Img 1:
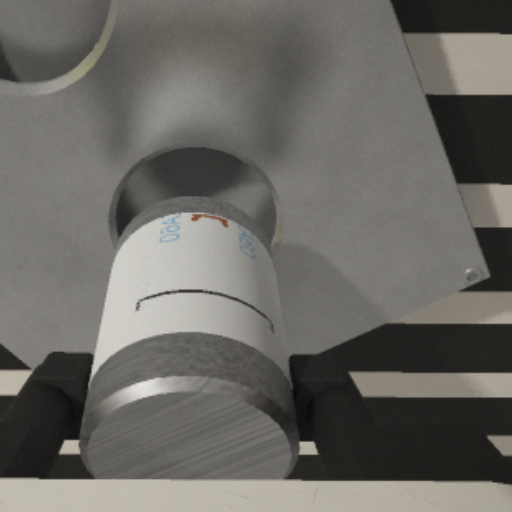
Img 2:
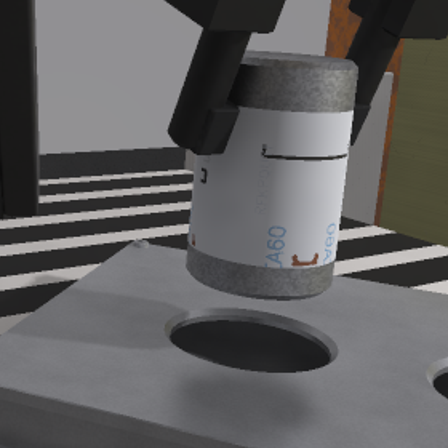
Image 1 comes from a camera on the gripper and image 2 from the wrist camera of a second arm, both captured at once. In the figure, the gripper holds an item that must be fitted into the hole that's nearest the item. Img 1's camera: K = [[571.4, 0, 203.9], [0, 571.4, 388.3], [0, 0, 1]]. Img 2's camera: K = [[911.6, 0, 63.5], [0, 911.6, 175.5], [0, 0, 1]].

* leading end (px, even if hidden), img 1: (194, 265)
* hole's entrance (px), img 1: (196, 230)
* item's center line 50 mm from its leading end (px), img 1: (191, 388)
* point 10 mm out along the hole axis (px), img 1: (195, 247)
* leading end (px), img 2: (257, 278)
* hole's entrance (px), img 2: (249, 337)
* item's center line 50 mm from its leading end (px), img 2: (273, 123)
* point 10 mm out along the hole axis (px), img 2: (252, 308)
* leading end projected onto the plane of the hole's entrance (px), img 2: (250, 337)
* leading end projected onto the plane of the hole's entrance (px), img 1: (194, 230)
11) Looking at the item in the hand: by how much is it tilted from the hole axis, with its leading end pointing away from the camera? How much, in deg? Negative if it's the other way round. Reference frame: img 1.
0
